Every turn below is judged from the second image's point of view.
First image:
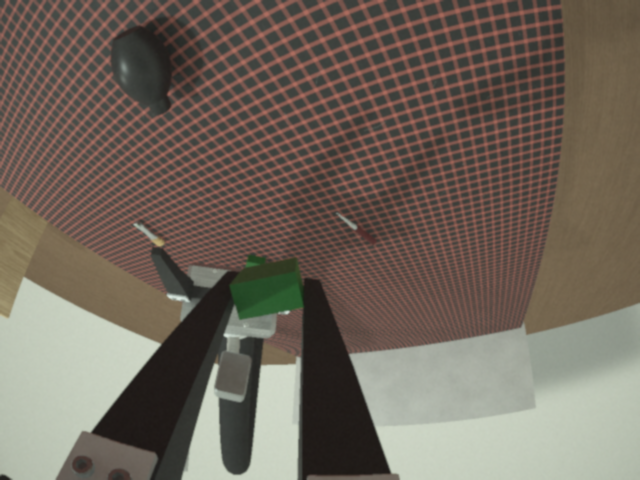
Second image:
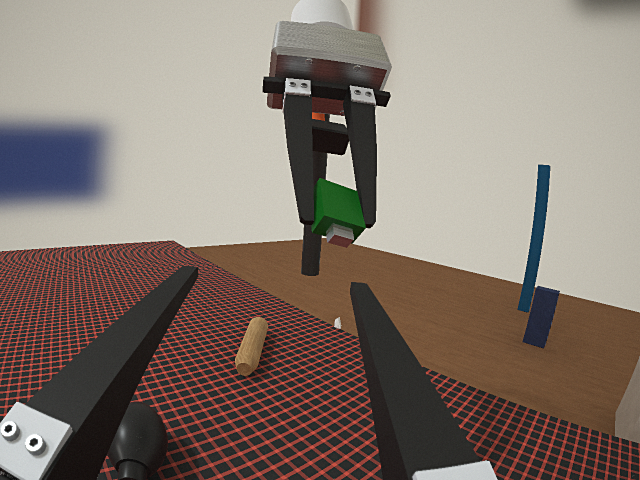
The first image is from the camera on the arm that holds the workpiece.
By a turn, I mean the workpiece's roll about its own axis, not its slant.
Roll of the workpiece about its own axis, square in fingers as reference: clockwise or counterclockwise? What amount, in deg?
18° clockwise
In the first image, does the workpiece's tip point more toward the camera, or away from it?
Away
